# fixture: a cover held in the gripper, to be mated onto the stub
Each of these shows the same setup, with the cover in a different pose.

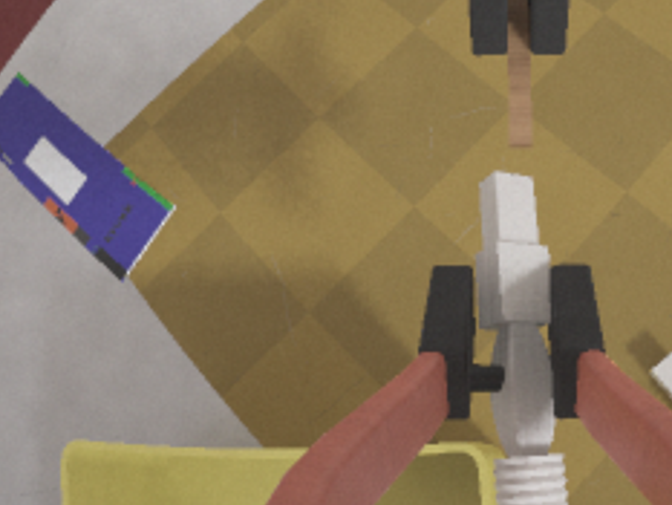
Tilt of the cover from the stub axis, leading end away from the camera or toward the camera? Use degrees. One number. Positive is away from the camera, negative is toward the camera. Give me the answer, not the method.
+8
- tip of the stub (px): (521, 146)

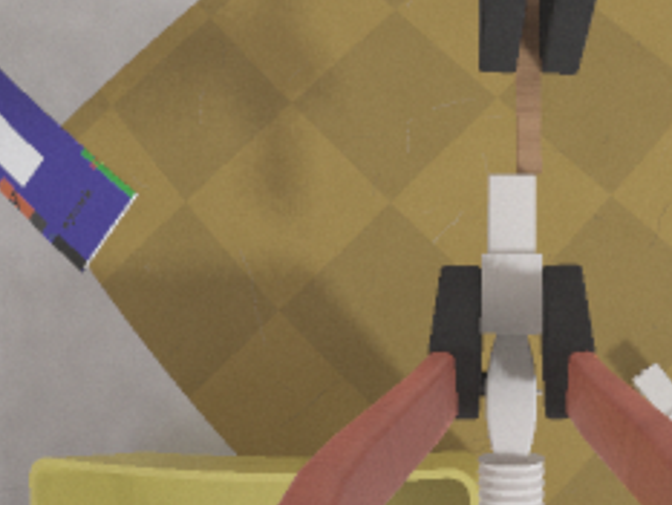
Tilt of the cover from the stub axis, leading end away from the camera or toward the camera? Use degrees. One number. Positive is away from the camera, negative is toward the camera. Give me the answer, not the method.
-3
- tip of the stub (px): (528, 173)

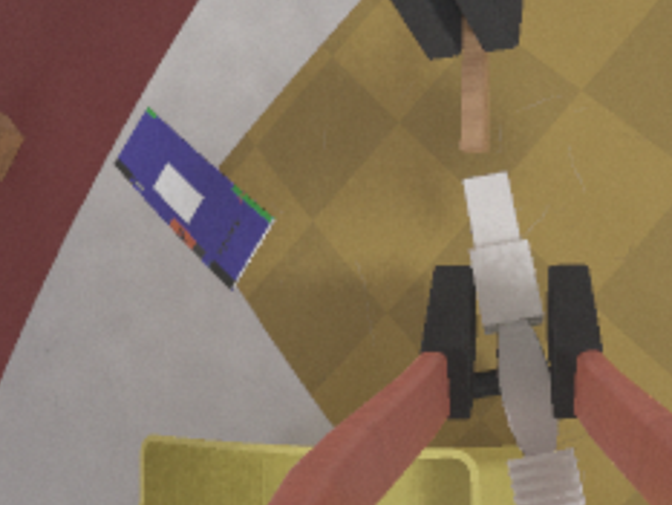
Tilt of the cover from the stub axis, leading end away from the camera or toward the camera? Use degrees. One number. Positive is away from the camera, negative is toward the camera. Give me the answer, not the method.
+11
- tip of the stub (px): (474, 150)

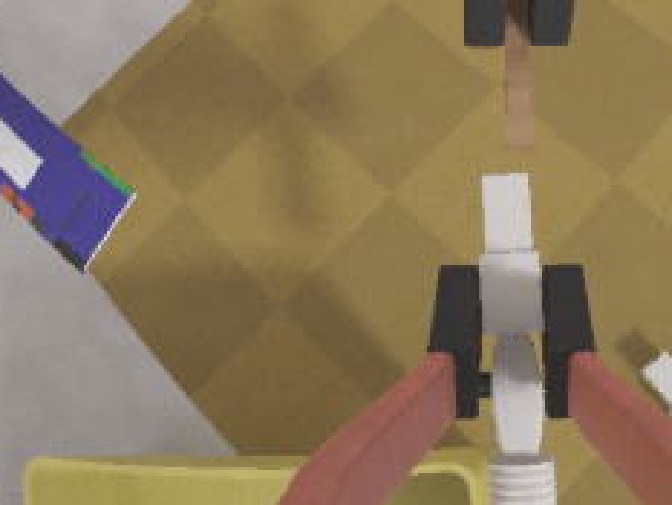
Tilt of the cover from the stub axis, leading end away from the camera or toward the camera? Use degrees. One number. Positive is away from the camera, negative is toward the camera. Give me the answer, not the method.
-3
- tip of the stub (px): (519, 149)

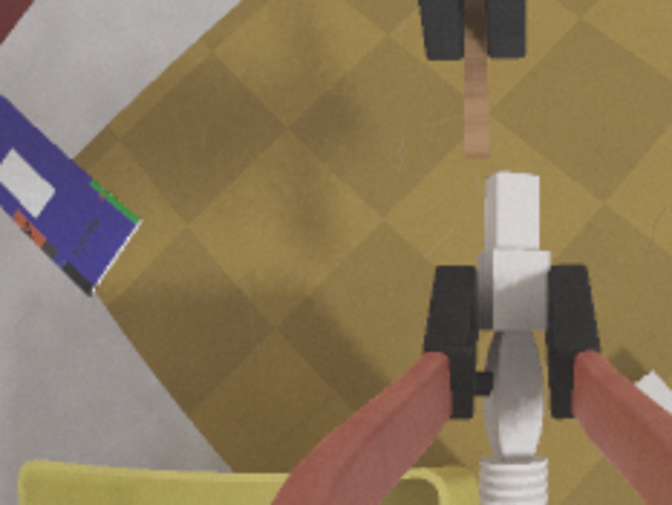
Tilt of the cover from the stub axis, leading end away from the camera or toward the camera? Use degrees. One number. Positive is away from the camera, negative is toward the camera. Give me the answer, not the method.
-3
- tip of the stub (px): (477, 156)

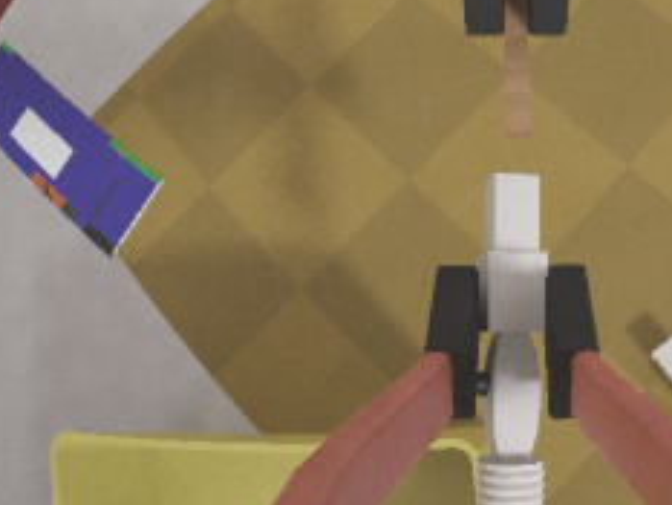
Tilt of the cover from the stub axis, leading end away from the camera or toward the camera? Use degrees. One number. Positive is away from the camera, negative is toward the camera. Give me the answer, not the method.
0
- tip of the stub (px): (518, 135)

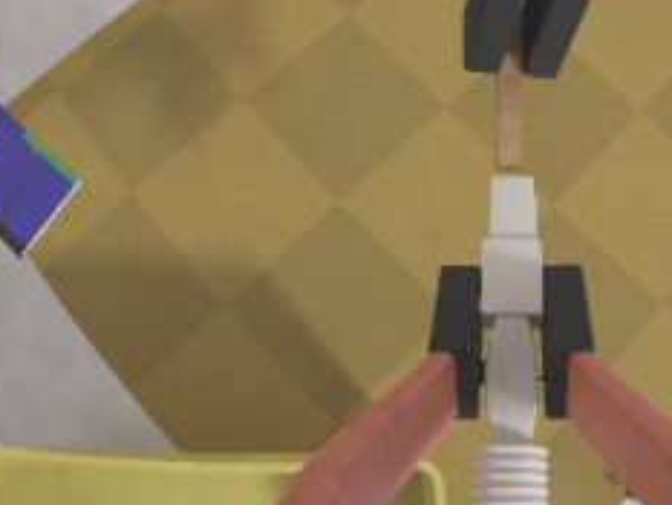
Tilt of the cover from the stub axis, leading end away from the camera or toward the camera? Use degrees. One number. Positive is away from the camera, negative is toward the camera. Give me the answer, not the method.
+19
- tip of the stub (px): (508, 169)

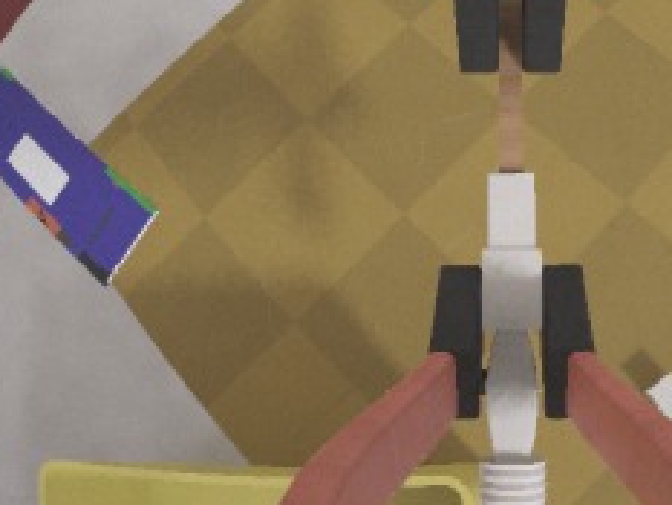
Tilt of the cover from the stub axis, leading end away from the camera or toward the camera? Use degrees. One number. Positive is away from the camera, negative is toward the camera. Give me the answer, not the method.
0
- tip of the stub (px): (510, 173)
